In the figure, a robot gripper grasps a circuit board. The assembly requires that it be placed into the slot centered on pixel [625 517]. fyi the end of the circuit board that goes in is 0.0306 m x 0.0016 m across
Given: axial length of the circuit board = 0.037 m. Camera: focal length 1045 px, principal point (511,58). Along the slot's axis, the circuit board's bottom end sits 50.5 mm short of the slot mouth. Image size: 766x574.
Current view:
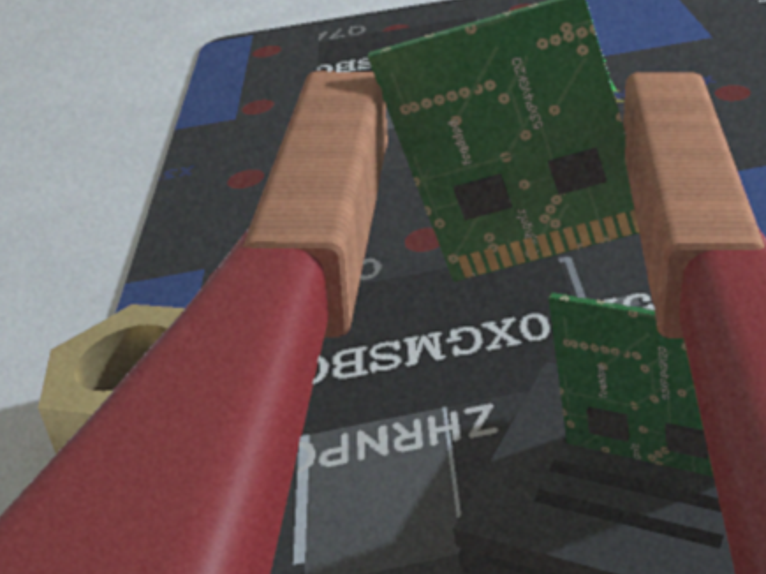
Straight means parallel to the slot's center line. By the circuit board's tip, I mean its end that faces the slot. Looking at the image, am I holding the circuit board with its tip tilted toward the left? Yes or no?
No
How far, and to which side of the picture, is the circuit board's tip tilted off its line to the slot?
11° to the right
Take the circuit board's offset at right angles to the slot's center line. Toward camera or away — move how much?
3.0 mm toward the camera.
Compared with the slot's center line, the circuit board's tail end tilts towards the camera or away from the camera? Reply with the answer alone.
Away
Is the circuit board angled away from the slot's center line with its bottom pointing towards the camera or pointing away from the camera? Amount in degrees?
Towards, 3 degrees
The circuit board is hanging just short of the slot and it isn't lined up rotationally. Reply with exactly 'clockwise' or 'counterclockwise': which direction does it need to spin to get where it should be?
clockwise
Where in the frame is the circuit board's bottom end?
(552,253)
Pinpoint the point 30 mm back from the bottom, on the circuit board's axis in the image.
(490,72)
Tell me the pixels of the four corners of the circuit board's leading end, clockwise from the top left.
(454,277), (653,224), (654,230), (453,283)
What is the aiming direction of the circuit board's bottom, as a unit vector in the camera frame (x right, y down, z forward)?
[0.30, 0.89, 0.34]
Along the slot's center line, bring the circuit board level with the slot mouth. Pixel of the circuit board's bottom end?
(583,506)
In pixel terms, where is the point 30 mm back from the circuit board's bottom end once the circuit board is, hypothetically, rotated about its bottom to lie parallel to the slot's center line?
(530,69)
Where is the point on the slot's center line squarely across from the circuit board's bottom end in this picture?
(600,261)
